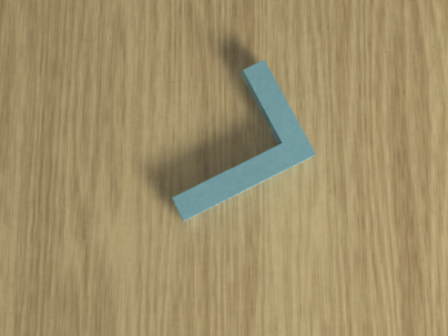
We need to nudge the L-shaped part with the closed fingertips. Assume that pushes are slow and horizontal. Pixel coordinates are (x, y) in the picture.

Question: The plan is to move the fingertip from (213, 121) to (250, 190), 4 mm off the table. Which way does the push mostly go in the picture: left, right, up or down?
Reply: down

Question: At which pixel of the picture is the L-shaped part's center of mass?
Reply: (253, 149)

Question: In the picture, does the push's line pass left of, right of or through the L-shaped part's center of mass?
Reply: Left of it

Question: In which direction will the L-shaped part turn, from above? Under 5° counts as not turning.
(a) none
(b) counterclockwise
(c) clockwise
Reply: b
